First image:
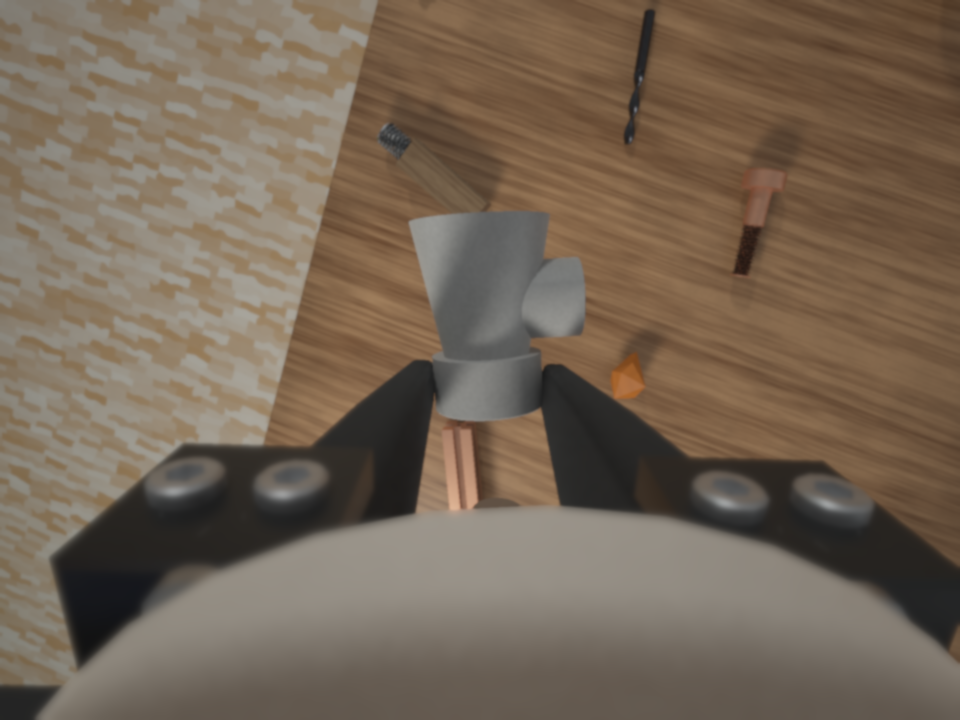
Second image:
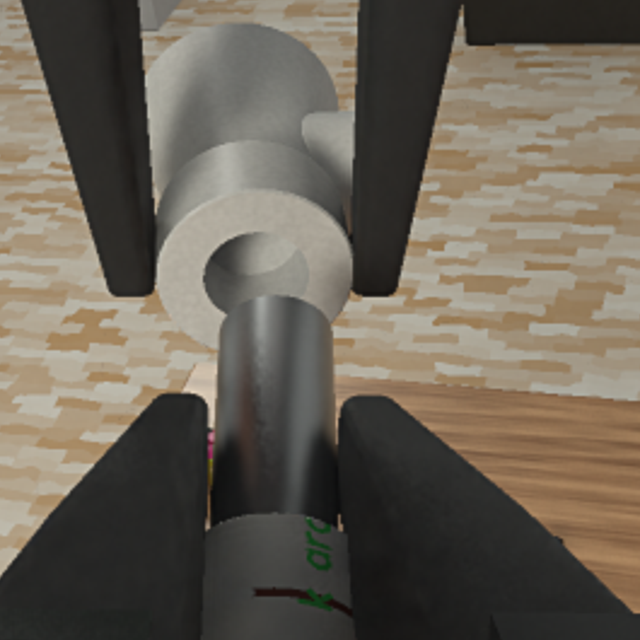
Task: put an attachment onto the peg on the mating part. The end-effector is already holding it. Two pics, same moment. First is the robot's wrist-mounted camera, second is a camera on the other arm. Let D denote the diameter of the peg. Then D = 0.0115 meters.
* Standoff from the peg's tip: 20.2 mm
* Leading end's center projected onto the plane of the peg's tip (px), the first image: [486, 487]
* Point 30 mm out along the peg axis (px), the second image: [277, 157]
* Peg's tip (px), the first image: [498, 512]

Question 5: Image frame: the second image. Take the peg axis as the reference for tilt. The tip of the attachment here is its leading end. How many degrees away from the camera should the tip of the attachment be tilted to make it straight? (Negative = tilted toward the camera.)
8°

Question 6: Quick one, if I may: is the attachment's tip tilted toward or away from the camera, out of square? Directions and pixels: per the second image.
Toward

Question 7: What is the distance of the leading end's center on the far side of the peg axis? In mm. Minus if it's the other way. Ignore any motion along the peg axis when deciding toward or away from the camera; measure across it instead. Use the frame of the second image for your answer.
10.1

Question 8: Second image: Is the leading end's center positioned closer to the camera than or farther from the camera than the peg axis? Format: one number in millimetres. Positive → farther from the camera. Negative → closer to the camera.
10.1

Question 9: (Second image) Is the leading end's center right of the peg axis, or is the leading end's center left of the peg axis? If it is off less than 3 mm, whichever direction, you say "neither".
neither

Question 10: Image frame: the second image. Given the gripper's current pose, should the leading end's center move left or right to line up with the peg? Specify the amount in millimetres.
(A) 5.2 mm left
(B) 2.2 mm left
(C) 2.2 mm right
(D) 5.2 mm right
C
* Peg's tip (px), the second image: [276, 337]
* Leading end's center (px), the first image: [489, 405]
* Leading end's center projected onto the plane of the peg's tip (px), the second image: [253, 404]
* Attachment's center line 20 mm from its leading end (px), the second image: [245, 191]

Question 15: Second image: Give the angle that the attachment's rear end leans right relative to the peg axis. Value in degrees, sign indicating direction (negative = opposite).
-5

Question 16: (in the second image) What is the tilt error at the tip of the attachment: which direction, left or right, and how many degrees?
Right, 5°
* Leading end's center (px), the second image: [256, 277]
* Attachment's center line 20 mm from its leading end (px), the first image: [484, 314]
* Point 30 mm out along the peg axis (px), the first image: [505, 379]
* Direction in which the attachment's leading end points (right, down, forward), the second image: [0.08, 0.63, -0.78]
